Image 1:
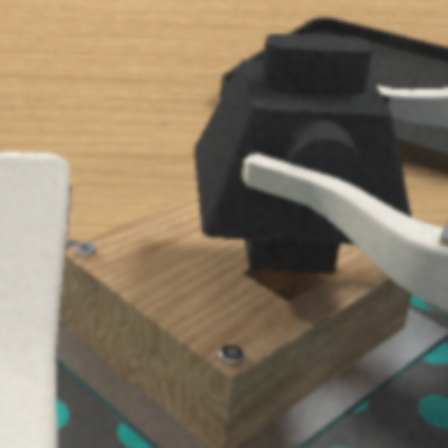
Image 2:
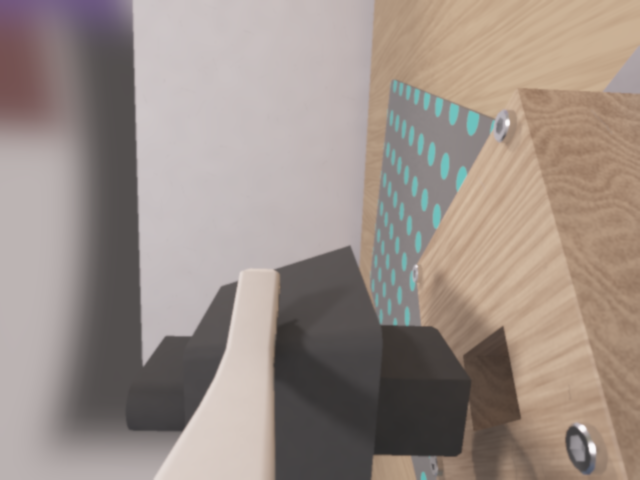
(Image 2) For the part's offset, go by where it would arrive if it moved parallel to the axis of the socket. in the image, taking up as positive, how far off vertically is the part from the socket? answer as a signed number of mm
-0.9 mm

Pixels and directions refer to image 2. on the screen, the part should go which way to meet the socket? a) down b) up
b

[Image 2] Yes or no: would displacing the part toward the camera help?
Yes

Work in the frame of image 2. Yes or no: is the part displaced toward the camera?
No

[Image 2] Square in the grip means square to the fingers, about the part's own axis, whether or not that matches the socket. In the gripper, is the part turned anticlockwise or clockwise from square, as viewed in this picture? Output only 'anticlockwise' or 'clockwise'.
anticlockwise

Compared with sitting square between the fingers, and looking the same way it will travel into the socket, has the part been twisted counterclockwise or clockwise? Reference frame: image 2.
counterclockwise

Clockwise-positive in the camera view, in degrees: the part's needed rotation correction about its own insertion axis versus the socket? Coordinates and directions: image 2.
-42°

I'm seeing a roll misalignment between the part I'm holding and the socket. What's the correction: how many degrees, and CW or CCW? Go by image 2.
42° CCW

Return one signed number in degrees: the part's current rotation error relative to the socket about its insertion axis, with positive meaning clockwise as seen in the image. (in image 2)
42
